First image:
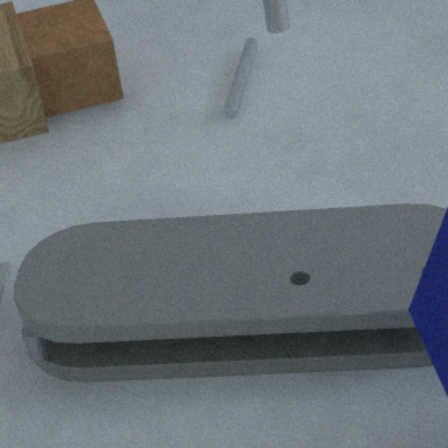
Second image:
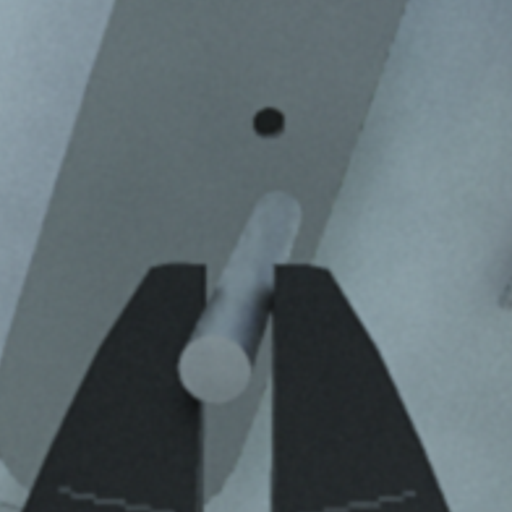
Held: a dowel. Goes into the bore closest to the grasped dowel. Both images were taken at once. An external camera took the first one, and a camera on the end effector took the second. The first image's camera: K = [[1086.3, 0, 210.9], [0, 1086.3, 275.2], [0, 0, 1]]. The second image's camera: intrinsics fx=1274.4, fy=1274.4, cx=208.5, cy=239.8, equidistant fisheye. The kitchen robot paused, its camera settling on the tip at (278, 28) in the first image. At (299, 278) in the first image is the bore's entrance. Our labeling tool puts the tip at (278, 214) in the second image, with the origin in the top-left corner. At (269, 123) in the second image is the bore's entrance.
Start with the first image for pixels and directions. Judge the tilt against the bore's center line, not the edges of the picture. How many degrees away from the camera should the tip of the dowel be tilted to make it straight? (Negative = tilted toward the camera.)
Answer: 8°

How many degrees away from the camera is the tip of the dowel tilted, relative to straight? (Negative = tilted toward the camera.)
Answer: -8°

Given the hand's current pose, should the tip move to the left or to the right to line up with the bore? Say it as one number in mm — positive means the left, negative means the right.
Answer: -0.5

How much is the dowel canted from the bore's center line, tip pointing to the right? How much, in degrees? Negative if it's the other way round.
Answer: 3

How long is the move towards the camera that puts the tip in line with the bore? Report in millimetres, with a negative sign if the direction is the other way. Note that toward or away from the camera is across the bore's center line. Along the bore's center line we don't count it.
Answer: 2.2
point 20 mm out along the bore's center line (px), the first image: (294, 210)
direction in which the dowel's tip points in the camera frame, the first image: [0.15, 0.84, 0.52]
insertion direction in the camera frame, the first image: [0.11, 0.76, 0.64]
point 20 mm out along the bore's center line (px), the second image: (276, 145)
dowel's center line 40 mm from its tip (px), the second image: (226, 340)
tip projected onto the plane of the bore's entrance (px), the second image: (253, 122)
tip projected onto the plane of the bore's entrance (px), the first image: (297, 272)
